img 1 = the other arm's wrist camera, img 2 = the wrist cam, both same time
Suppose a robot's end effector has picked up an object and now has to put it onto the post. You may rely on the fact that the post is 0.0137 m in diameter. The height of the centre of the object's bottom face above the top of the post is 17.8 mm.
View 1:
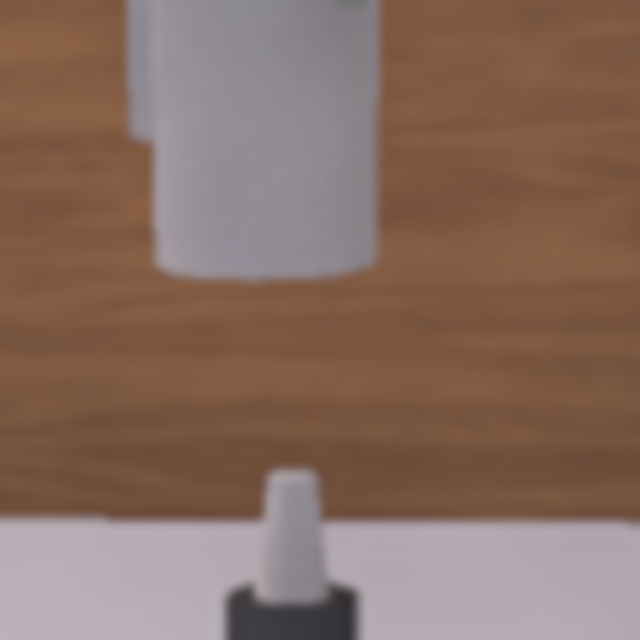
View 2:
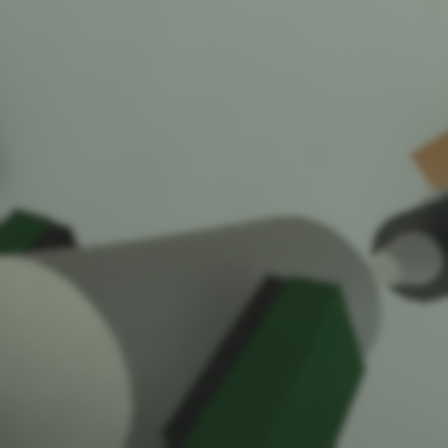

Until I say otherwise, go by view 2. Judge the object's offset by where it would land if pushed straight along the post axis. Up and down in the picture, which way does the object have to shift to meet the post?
Up

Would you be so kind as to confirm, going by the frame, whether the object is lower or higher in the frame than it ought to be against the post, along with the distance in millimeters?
Lower, 1 mm

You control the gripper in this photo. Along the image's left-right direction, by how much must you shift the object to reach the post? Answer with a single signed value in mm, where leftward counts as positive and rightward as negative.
-2 mm

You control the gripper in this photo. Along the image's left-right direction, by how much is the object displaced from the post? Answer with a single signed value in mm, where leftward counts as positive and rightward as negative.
+2 mm

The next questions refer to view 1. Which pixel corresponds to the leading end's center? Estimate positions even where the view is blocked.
(265, 265)

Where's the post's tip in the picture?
(292, 475)

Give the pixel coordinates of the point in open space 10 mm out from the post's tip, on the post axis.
(293, 359)

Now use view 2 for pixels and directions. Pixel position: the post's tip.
(384, 268)

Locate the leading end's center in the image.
(301, 296)

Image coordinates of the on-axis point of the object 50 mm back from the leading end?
(31, 370)

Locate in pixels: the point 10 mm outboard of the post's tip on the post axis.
(350, 279)

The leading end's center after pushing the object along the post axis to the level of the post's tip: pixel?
(365, 276)

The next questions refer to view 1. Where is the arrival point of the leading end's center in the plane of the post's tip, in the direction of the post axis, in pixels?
(265, 473)
